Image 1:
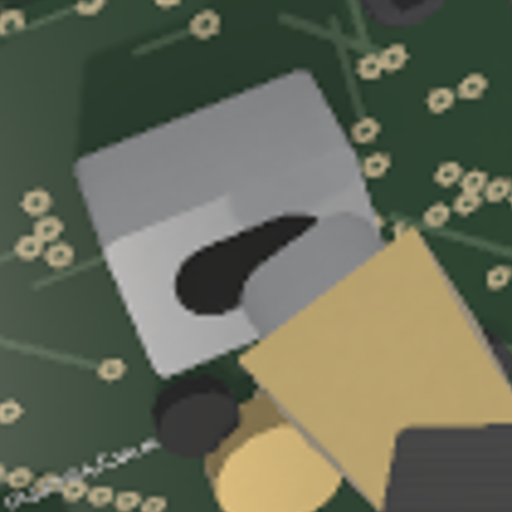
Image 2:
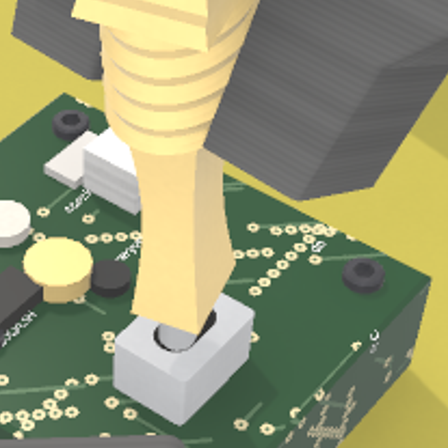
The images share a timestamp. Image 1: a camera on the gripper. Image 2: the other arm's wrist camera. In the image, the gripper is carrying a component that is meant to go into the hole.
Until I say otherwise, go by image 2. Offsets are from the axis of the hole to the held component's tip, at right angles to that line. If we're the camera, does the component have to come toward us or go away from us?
away from us

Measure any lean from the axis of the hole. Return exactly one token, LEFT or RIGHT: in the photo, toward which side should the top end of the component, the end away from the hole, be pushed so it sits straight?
RIGHT

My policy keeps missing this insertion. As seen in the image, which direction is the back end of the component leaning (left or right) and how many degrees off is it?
Left, 4 degrees

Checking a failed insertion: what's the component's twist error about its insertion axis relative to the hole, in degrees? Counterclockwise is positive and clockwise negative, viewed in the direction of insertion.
13°

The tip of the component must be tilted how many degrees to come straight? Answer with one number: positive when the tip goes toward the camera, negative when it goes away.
+6°

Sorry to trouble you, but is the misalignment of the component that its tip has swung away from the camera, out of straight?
Yes

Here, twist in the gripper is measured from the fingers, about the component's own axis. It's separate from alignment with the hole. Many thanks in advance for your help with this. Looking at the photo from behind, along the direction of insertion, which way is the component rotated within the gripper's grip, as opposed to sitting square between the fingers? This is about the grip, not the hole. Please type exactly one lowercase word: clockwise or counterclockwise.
counterclockwise
